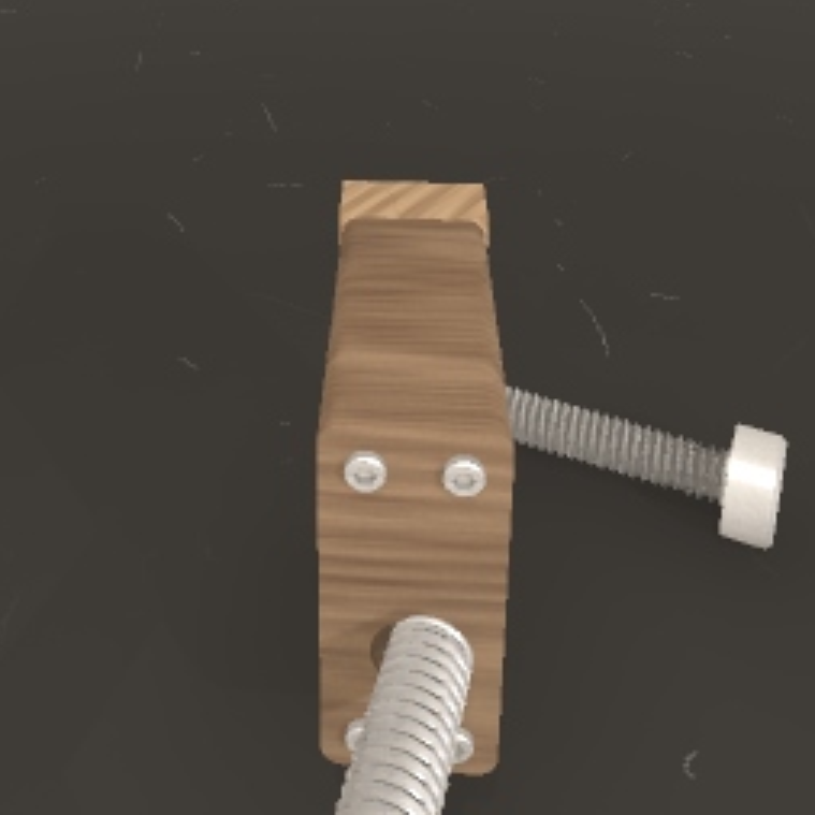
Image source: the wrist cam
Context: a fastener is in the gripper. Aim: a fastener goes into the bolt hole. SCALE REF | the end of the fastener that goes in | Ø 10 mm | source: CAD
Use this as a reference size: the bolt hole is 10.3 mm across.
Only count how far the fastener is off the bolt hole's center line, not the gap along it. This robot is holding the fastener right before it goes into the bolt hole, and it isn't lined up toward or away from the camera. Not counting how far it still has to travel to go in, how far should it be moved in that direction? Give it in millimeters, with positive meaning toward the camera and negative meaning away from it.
-3.6 mm
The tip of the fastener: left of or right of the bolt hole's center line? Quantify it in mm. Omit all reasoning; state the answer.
right, 2.2 mm
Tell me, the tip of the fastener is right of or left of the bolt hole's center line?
right
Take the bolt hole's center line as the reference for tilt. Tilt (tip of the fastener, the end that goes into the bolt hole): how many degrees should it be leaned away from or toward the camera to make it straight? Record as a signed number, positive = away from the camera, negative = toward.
-2°
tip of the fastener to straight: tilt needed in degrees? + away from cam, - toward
-2°
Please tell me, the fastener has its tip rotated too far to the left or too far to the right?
Too far to the right.
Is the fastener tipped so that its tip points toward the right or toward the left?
Its tip points toward the right.
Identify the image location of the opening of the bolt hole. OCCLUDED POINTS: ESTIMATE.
(413, 654)
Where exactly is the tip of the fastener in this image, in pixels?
(431, 648)
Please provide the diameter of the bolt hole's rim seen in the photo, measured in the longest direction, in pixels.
87 px
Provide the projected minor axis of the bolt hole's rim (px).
66 px
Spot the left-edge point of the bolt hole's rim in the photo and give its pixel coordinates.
(369, 652)
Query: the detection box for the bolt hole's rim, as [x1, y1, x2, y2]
[370, 620, 456, 686]
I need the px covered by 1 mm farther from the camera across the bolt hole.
6.5
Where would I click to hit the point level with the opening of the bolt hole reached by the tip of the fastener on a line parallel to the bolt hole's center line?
(431, 631)
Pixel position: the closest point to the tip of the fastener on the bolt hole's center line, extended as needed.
(413, 671)
